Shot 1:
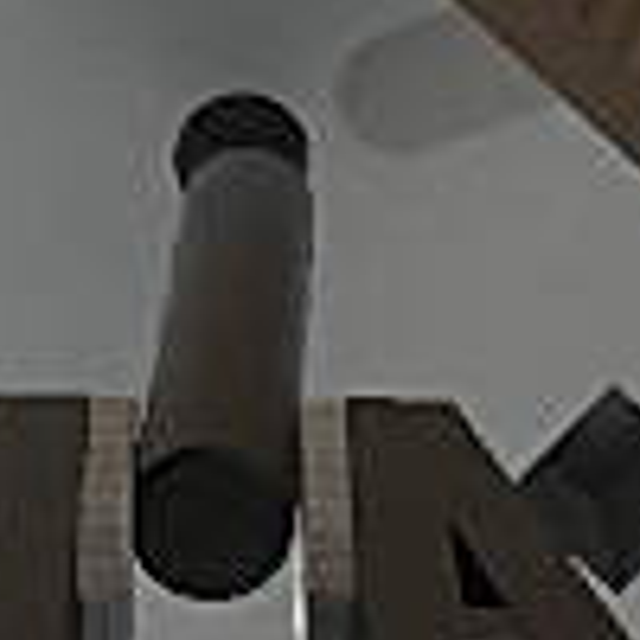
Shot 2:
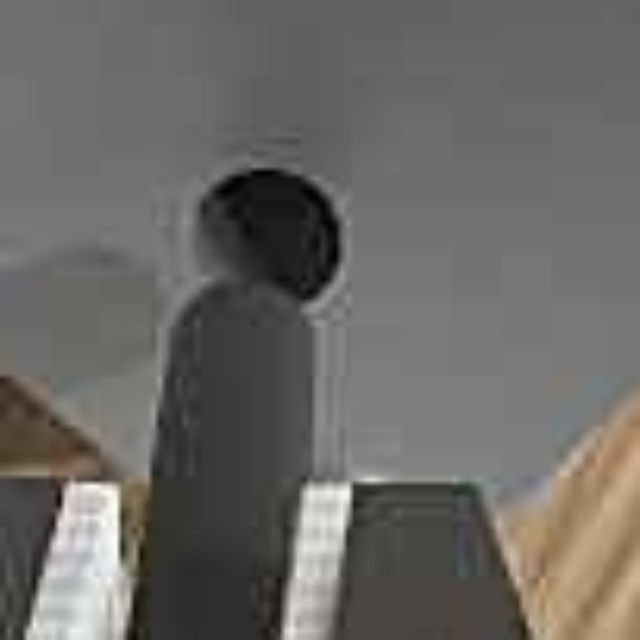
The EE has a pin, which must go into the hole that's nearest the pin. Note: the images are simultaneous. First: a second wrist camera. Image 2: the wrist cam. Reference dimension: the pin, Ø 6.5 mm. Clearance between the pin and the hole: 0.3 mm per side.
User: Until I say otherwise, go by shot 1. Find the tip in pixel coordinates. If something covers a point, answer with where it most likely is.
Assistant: x=248, y=210

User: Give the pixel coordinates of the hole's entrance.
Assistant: x=242, y=159

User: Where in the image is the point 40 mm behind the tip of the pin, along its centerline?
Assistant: x=210, y=520

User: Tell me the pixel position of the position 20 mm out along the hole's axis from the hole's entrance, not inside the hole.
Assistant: x=243, y=280

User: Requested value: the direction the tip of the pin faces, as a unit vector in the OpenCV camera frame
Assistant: [0.07, -0.23, 0.97]

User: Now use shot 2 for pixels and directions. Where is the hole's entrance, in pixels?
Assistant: x=266, y=241

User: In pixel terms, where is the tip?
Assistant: x=244, y=345

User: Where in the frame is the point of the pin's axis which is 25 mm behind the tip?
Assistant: x=218, y=601

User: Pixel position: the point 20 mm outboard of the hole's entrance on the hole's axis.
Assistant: x=231, y=421

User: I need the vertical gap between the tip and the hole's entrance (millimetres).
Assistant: 10.7 mm

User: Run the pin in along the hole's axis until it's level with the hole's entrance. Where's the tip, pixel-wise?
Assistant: x=262, y=252

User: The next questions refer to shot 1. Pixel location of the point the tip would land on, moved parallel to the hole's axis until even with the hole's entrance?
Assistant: x=247, y=148

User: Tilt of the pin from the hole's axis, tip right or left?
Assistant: Right

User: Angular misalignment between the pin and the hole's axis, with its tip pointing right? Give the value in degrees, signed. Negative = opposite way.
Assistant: 2

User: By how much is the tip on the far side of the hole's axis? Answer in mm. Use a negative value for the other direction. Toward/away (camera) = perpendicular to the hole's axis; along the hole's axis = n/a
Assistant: -0.6

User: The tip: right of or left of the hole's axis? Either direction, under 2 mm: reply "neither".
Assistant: neither

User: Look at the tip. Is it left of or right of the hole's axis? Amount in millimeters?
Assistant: Right, 0.2 mm

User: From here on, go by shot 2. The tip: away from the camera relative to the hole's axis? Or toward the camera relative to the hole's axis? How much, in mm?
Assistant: Away, 0.6 mm

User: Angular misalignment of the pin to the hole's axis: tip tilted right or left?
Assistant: Left
